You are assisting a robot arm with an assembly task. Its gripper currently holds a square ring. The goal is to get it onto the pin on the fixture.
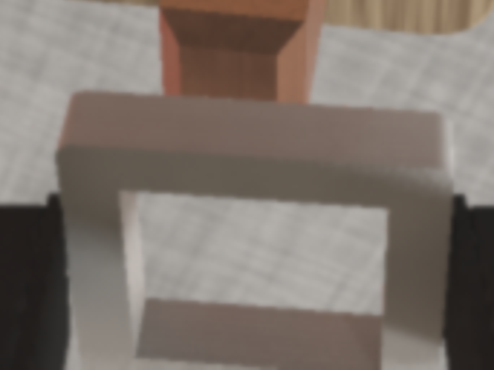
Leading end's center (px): (261, 226)
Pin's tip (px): (228, 87)
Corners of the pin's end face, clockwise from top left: (179, 45), (276, 55), (277, 127), (182, 117)
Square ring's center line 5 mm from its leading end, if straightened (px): (250, 285)
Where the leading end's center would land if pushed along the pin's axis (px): (283, 103)

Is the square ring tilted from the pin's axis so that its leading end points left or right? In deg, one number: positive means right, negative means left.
-3

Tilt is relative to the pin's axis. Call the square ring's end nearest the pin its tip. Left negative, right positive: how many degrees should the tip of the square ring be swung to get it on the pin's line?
3°

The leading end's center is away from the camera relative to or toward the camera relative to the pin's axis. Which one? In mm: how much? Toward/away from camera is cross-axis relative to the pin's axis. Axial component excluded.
0.4 mm away

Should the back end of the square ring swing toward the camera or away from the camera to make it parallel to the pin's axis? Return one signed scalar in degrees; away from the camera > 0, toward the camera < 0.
-1

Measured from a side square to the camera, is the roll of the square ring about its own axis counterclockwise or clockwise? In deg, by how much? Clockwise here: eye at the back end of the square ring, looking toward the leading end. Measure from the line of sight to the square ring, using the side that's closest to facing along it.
5° counterclockwise
